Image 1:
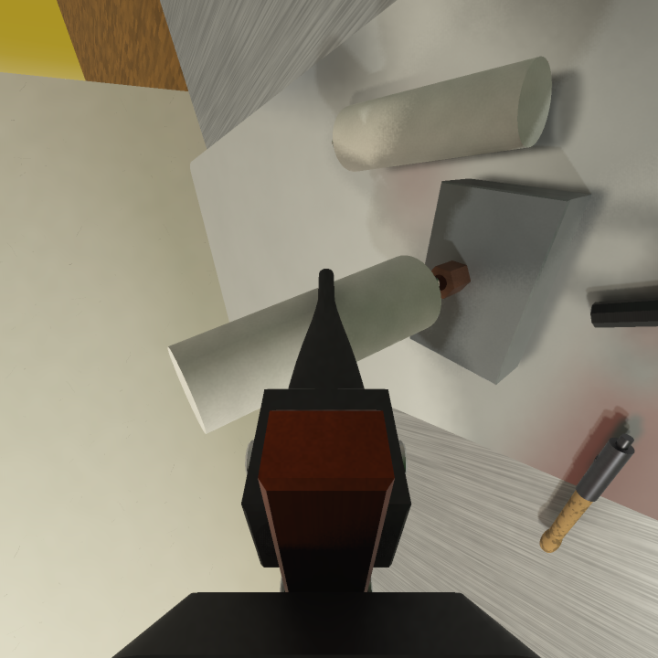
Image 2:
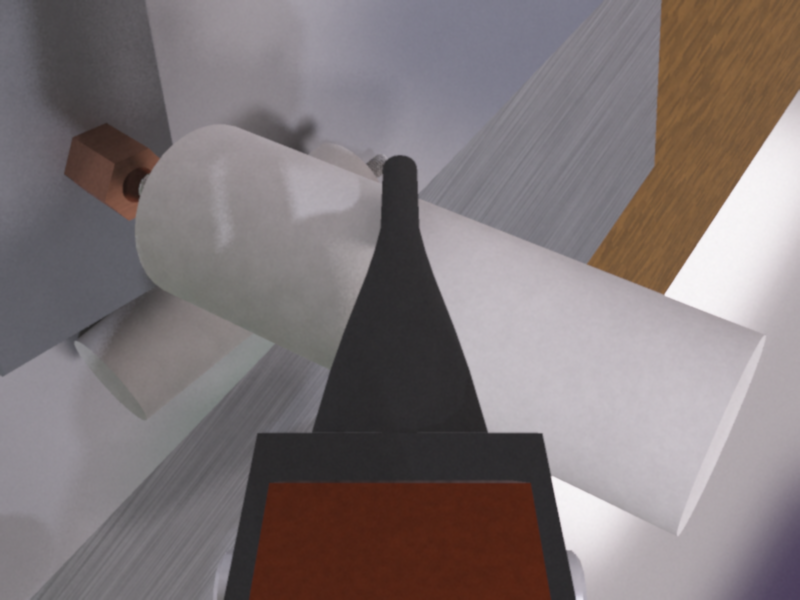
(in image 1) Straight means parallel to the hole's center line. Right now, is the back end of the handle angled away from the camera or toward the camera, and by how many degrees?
Away from the camera, 6 degrees
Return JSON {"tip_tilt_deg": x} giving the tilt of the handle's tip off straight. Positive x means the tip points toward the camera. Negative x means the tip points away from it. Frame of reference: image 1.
{"tip_tilt_deg": 6}
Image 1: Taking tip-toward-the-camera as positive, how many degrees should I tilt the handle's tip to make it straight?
-6 degrees
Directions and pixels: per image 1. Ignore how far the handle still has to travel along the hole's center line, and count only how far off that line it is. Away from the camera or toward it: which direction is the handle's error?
Away from the camera.
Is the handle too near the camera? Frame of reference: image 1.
No
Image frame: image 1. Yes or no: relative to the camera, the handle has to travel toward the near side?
Yes
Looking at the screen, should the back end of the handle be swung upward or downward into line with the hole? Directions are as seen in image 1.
upward
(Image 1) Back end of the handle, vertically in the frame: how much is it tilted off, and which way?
2°, down
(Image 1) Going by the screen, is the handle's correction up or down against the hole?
The correction is down on the screen.
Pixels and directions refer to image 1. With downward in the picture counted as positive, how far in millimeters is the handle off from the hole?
-0.8 mm
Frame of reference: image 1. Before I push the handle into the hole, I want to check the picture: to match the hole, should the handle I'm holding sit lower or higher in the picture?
lower
